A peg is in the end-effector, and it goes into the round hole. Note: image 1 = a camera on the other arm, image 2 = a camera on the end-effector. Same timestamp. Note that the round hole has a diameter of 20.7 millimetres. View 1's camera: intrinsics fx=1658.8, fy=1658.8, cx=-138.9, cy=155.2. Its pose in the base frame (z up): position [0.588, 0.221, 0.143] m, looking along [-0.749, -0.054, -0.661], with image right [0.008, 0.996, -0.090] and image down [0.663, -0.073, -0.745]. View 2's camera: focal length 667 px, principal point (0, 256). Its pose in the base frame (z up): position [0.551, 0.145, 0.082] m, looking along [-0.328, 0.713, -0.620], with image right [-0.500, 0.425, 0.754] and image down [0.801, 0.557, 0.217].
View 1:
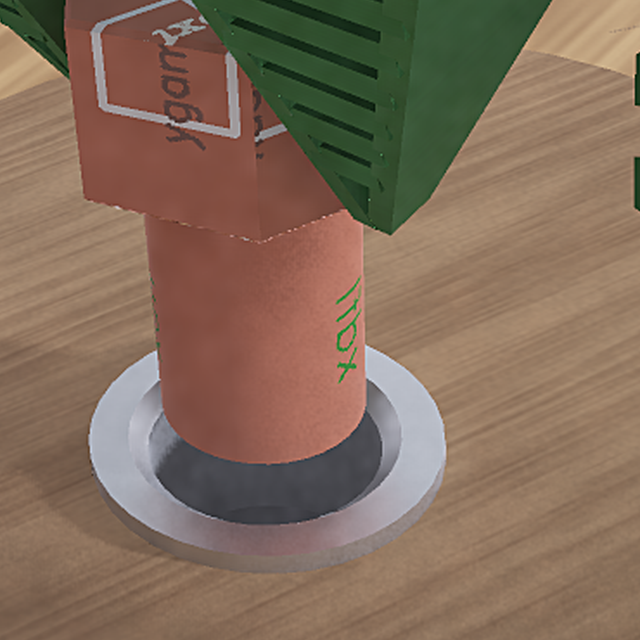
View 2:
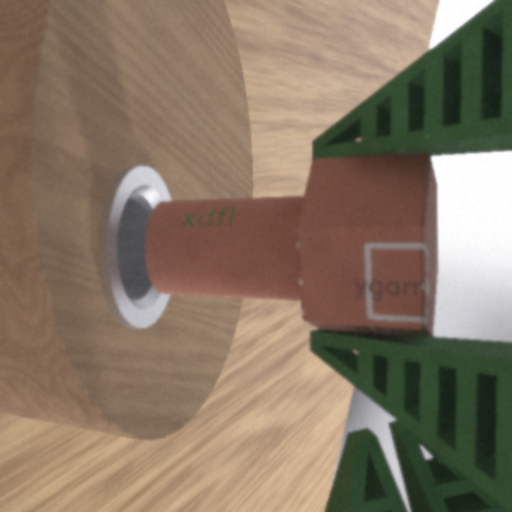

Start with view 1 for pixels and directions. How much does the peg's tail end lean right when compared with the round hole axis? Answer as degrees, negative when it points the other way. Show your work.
Tip at (262, 396)
30 mm back along its center line: (245, 104)
If it were straight, that would be at (243, 105)
The difference has a component of 2.3 px right
At about 12.84 px/mm, that's 2.3 / 12.84 = 0.2 mm
Its tail end leans asin(0.2 / 30) = 0° that way
=> 0
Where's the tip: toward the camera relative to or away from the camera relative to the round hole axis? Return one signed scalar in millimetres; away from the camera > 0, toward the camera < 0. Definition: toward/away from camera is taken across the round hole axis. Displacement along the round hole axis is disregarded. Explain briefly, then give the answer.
View 1: tip at (262, 396), round hole at (262, 430)
View 2: tip at (164, 247), round hole at (145, 247)
Let g be the gap along the axis, d the offset away from view 1's camera, and s the offset to the right in view 1
s ≈ 0.2 mm
In view 1 it looks 3.0 mm out along the axis: 0.76 g + 0.65 d = 3.0
In view 2 it looks 0.0 mm across the axis (down is positive): -0.73 d + 0.69 s = 0.0
Solving: g = 3.8 mm, d = 0.2 mm
=> +0.2
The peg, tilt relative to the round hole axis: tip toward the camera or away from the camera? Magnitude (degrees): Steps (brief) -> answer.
If it were straight, the peg would be seen about 50° from end-on
It's seen about 50° from end-on
Its tail end leans 50 - 50 = 0°
=> 0 deg
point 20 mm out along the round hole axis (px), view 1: (250, 248)
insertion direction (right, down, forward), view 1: [0.17, 0.85, 0.50]
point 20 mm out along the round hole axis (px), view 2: (252, 247)
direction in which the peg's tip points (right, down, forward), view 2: [-0.80, -0.02, 0.60]
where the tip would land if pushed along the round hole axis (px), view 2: (146, 247)
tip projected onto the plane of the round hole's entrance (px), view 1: (264, 429)
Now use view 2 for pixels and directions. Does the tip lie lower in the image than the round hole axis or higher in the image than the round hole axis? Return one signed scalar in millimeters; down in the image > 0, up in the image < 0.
0.0
